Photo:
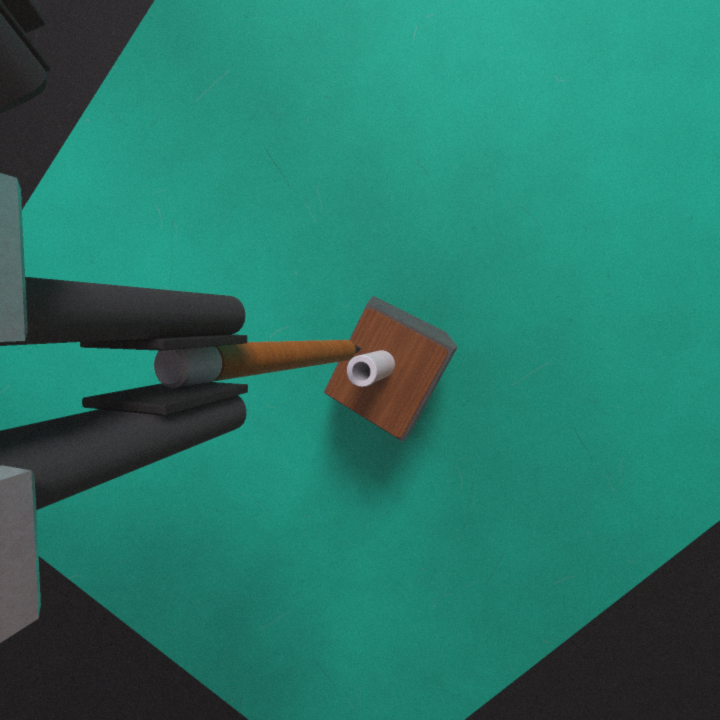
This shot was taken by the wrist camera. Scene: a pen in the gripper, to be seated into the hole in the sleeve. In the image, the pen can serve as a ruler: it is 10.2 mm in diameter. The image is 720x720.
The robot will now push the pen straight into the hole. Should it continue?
No. Move the pen 12 mm toward the bottom of the picture and 6 mm to the far side. Then guide it straight in.
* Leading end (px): (360, 348)
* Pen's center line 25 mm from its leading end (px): (343, 350)
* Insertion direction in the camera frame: [0.32, -0.06, 0.95]
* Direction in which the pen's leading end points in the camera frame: [0.32, -0.03, 0.95]
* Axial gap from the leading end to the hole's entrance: 8 mm
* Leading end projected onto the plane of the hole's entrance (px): (365, 348)
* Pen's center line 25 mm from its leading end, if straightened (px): (343, 352)
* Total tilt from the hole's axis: 2°
